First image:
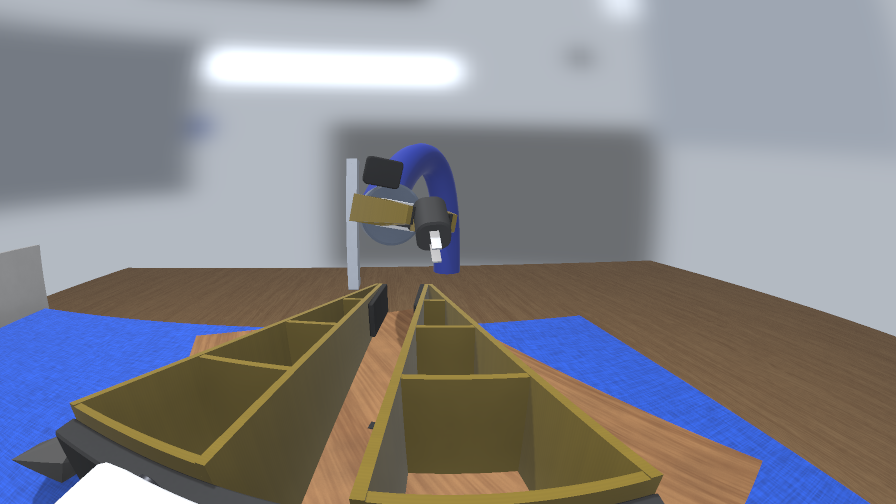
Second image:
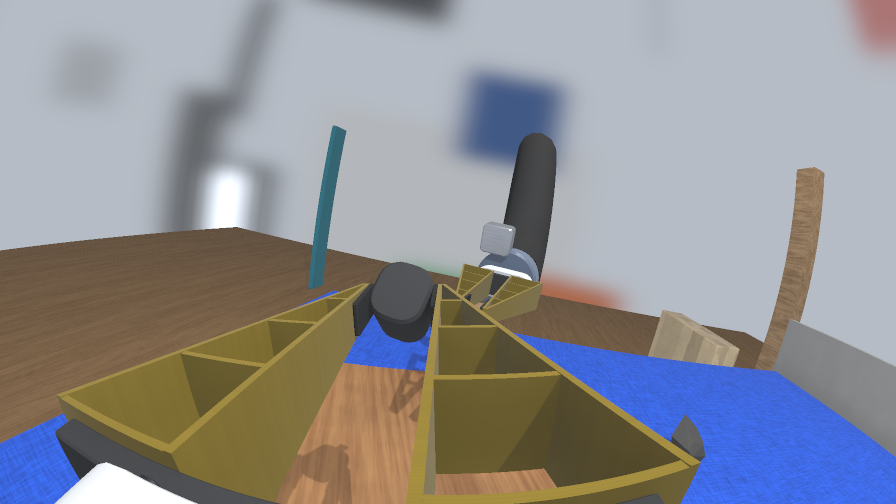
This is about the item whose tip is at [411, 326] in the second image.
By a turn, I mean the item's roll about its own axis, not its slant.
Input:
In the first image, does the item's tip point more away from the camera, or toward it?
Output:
toward
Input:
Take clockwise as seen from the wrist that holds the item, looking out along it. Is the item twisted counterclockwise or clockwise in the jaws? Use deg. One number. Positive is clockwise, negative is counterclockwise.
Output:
19
